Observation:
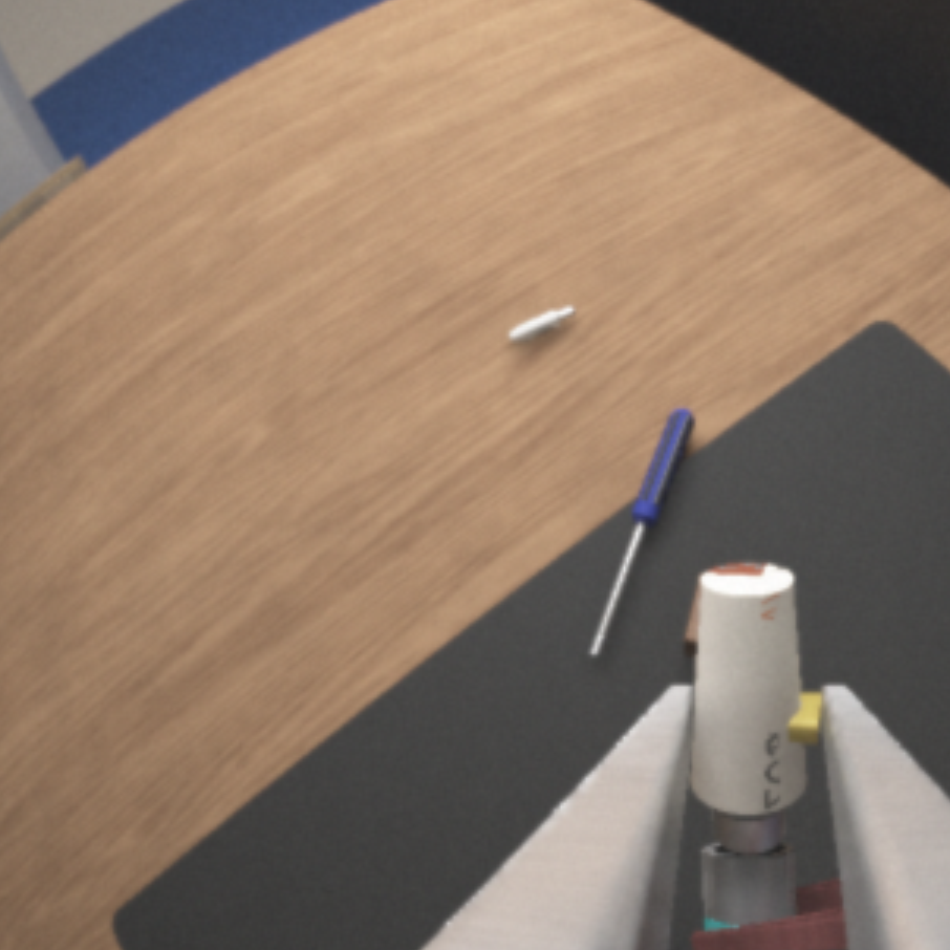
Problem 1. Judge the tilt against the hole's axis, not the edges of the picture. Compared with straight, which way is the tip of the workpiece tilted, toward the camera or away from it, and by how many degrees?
Away from the camera, 31°
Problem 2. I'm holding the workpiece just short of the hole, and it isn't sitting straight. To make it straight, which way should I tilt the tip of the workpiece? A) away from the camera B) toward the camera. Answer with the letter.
B
